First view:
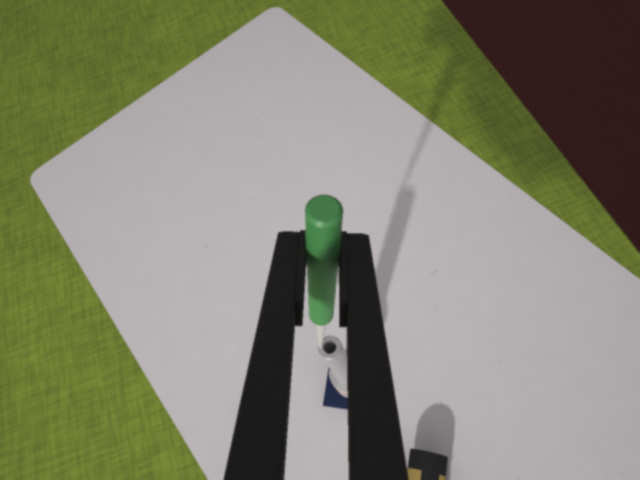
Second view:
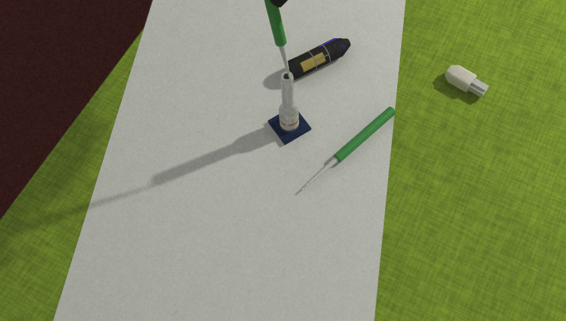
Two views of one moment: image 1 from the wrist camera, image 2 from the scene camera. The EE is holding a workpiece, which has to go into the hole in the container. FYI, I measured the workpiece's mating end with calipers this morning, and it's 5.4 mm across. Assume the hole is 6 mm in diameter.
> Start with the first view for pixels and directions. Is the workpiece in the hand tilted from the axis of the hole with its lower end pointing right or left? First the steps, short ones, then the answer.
Lower end at [320, 347]
50 mm back along its center line: [321, 308]
If it were straight, that would be at [296, 311]
The difference has a component of 24.7 px right
At about 2.72 px/mm, that's 24.7 / 2.72 = 9.1 mm
Its rear end leans asin(9.1 / 50) = 10° that way, so its lower end points left
So: Left

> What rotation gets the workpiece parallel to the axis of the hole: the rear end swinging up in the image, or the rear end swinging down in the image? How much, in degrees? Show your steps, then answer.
Lower end at [320, 347]
50 mm back along its center line: [321, 308]
If it were straight, that would be at [296, 311]
The difference has a component of 2.0 px up in the image
At about 2.64 px/mm, that's 2.0 / 2.64 = 0.8 mm
Its rear end leans asin(0.8 / 50) = 1° that way, so its lower end points down in the image
So: Down, 1°

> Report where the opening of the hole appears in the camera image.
[329, 347]

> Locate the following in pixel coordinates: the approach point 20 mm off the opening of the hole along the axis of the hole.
[322, 334]

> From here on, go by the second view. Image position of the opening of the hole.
[286, 76]

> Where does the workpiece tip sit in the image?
[290, 79]

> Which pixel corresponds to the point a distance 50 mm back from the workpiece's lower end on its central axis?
[279, 37]

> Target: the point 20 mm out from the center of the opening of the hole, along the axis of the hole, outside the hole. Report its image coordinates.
[286, 62]

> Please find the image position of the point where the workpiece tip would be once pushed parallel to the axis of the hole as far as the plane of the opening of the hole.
[290, 79]

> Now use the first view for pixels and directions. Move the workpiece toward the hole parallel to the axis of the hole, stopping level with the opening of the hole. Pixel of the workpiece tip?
[320, 347]

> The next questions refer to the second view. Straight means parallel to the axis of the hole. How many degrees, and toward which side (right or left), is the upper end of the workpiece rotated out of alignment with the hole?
7° to the left

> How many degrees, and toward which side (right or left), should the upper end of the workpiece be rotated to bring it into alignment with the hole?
7° to the right
